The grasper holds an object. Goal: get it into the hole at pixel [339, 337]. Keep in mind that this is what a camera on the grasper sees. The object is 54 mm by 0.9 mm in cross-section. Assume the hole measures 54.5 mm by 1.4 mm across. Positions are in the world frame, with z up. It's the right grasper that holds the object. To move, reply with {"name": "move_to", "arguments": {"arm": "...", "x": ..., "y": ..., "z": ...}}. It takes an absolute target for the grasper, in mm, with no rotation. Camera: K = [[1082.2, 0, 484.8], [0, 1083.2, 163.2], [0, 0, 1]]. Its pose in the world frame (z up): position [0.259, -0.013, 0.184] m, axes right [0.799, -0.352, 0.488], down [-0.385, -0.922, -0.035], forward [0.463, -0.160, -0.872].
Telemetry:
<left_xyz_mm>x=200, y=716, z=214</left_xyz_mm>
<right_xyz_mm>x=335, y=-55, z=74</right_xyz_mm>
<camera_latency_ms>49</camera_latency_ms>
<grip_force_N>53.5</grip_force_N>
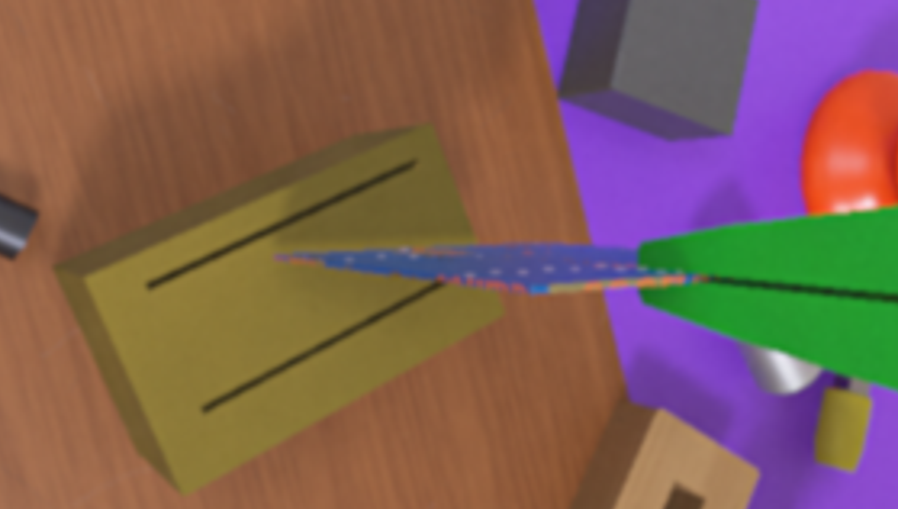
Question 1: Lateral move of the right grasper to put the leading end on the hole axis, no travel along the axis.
{"name": "move_to", "arguments": {"arm": "right", "x": 316, "y": -64, "z": 74}}

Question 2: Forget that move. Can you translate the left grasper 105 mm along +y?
{"name": "move_to", "arguments": {"arm": "left", "x": 200, "y": 821, "z": 214}}
